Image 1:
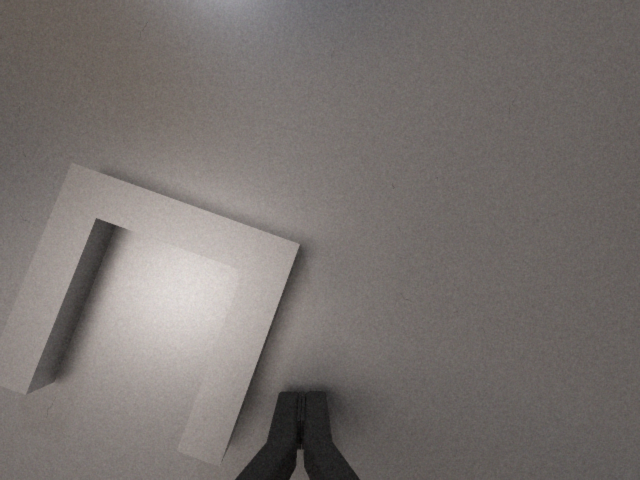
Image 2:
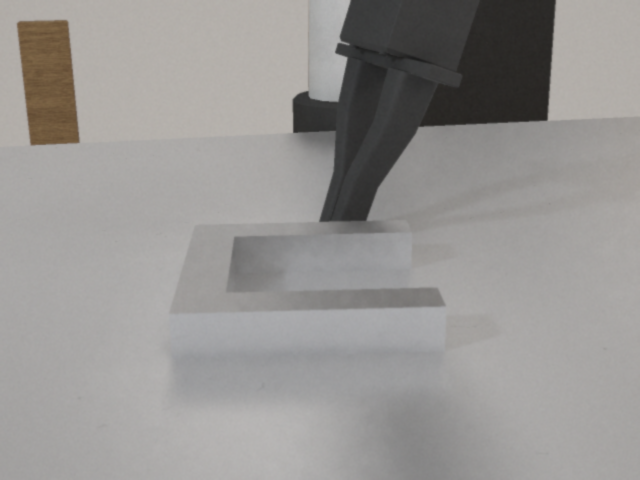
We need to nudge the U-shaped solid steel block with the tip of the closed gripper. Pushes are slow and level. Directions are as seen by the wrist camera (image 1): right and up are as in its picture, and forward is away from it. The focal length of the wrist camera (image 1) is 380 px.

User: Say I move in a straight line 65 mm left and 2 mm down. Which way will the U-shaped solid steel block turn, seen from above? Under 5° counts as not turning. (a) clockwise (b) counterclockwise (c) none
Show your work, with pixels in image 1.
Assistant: The push goes from (302, 405) to (160, 409).
In image 1, it goes mostly left.
The center of mass is at (160, 287). Projected to the push's height, it's at (165, 286).
The push's line passes below the center of mass.
Pushing left, below the center of mass, turns it clockwise.
Answer: a
